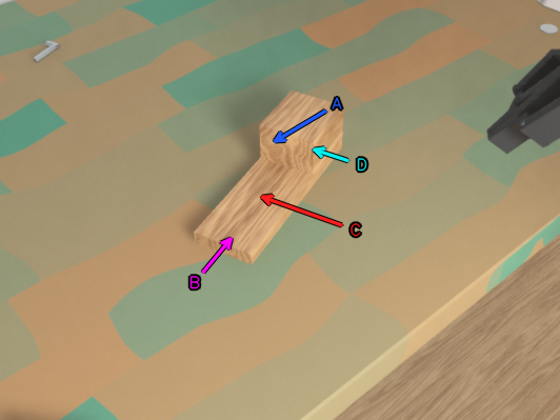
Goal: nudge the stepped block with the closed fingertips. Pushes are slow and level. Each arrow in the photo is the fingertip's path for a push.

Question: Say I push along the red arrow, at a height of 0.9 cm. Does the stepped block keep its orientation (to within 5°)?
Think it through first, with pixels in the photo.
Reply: The push goes from (341, 225) to (262, 197).
In the photo, it goes mostly left.
The center of mass is at (288, 157). Projected to the push's height, it's at (289, 165).
The push's line passes below the center of mass.
Pushing left, below the center of mass, turns it clockwise.
Answer: No
